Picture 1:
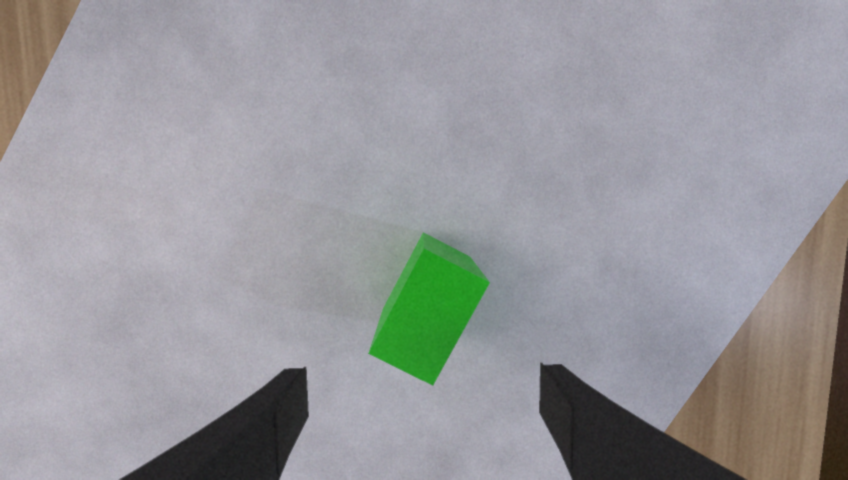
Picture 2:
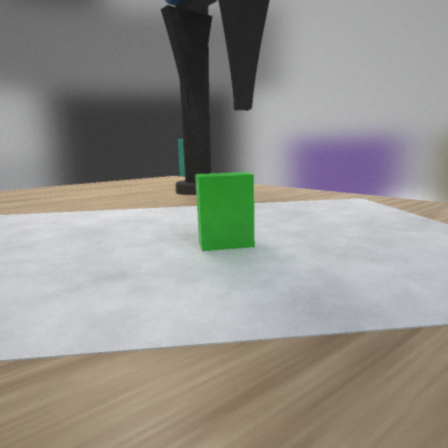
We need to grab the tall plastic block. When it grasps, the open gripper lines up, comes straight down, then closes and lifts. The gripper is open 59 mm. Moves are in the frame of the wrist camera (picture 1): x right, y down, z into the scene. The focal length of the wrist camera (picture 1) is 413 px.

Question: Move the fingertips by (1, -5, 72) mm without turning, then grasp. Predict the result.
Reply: It's held firmly, and lifts cleanly.

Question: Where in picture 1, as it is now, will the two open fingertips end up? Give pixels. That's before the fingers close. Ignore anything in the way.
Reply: (357, 318) and (494, 316)

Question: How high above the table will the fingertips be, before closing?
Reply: 38 mm
